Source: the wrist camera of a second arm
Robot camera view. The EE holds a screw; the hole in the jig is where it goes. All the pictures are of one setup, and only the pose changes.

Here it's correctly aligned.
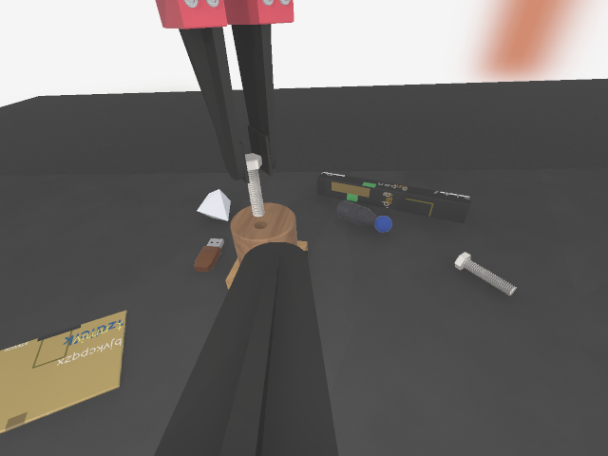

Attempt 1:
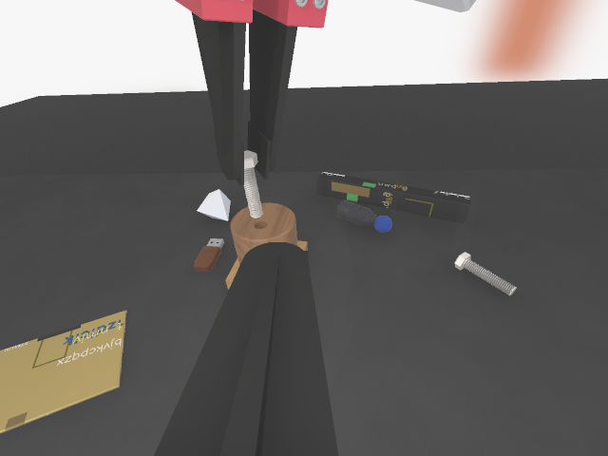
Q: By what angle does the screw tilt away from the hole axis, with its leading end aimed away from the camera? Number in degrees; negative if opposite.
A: 1
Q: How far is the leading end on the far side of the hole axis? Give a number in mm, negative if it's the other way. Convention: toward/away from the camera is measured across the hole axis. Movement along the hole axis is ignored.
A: -8.9
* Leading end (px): (256, 214)
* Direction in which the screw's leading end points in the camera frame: [0.07, 0.78, 0.62]
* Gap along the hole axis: 15.1 mm

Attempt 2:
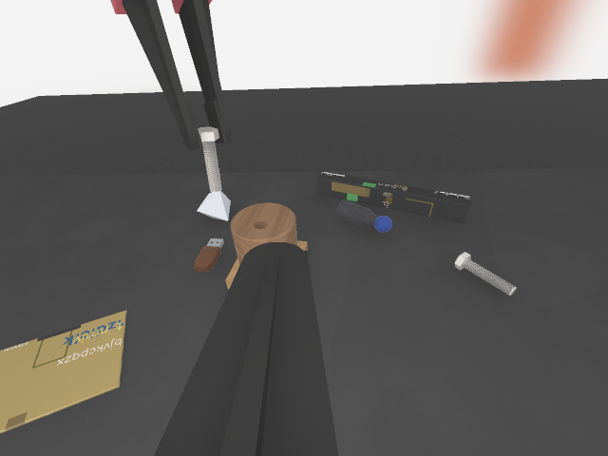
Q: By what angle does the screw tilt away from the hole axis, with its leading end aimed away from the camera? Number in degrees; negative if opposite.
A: -1
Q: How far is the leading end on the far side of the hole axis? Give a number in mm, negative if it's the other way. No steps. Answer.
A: 18.9
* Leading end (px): (216, 189)
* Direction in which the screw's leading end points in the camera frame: [-0.04, 0.82, 0.57]
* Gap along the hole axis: 22.7 mm

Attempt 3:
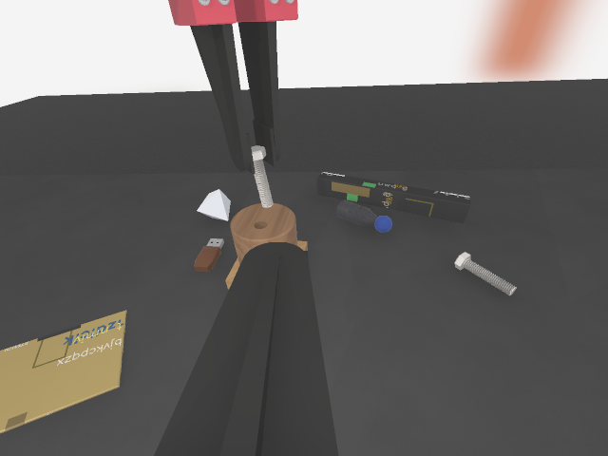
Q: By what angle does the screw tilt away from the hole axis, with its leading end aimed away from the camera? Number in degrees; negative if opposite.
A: -4
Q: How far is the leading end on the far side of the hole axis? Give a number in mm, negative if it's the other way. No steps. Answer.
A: 7.9
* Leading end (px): (267, 205)
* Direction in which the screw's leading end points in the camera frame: [0.14, 0.81, 0.57]
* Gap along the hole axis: 10.5 mm

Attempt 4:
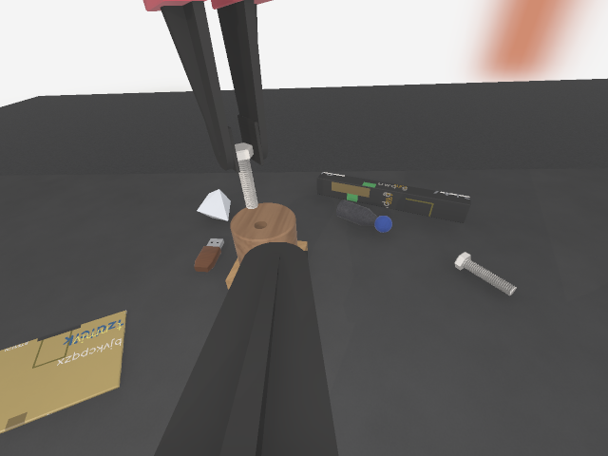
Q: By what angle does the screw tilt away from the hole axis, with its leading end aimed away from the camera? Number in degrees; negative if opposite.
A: 1
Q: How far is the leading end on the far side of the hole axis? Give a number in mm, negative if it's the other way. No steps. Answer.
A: -0.9
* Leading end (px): (252, 206)
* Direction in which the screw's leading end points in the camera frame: [0.06, 0.78, 0.62]
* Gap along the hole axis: 16.9 mm

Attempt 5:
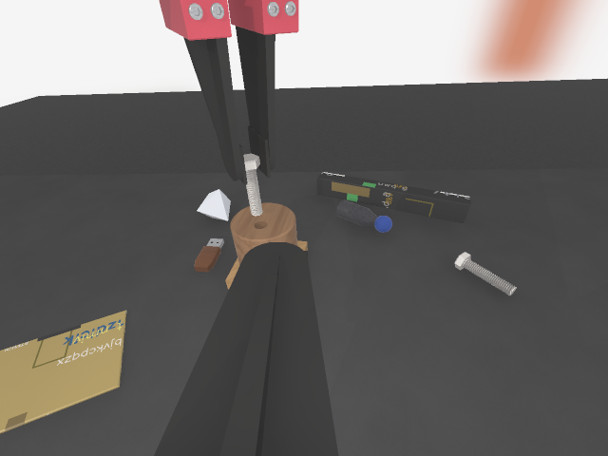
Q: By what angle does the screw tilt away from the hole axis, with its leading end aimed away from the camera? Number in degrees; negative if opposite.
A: 0
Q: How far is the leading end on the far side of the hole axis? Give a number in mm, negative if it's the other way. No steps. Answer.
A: 3.7
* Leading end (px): (256, 212)
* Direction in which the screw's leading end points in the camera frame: [0.04, 0.79, 0.61]
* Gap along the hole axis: 8.0 mm

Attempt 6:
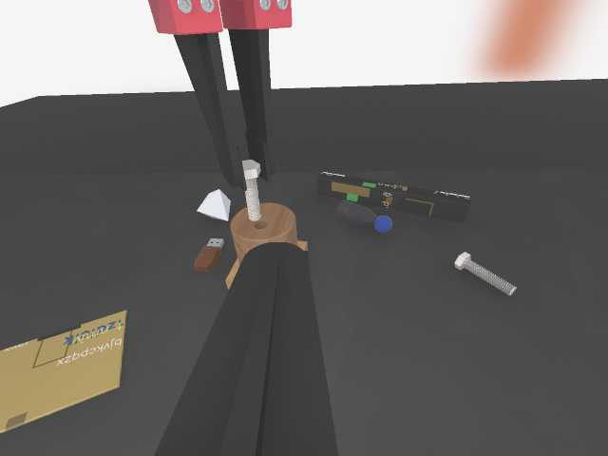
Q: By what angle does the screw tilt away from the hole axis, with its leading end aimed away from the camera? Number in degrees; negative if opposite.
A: 7
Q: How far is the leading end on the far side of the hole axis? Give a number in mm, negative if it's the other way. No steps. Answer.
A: -1.3
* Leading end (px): (254, 217)
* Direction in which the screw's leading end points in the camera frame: [-0.02, 0.72, 0.70]
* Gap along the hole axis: 8.1 mm

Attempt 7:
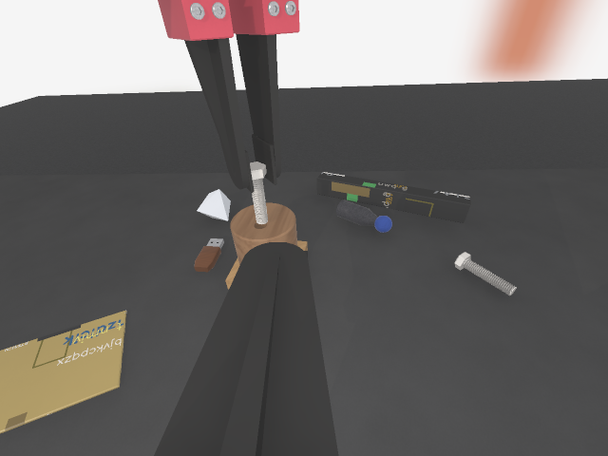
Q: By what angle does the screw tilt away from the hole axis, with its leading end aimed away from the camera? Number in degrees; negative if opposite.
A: 1
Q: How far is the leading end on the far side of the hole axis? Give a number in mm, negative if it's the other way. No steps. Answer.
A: -3.9
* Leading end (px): (262, 221)
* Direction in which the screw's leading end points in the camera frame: [0.03, 0.78, 0.62]
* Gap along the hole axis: 5.8 mm
